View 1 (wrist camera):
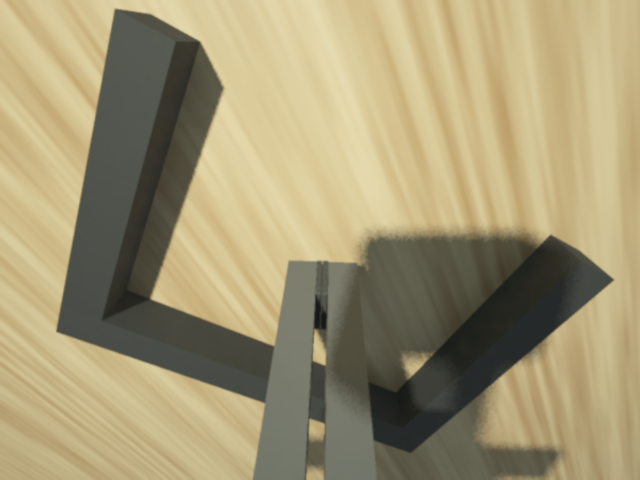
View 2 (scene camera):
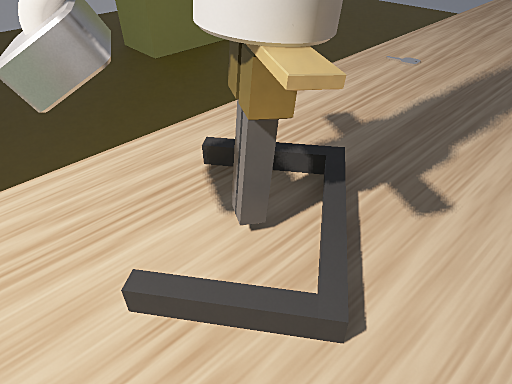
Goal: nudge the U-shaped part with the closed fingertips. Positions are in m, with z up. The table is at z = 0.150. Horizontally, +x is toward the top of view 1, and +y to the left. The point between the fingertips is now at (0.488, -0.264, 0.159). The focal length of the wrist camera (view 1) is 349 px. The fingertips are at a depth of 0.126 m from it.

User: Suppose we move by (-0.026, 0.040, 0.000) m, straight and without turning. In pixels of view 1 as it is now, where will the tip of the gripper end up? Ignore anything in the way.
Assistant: (221, 330)

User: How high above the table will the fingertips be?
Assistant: 0.009 m

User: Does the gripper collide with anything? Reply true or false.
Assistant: true

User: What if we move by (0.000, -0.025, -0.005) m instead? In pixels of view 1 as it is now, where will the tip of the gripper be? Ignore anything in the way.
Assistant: (388, 270)
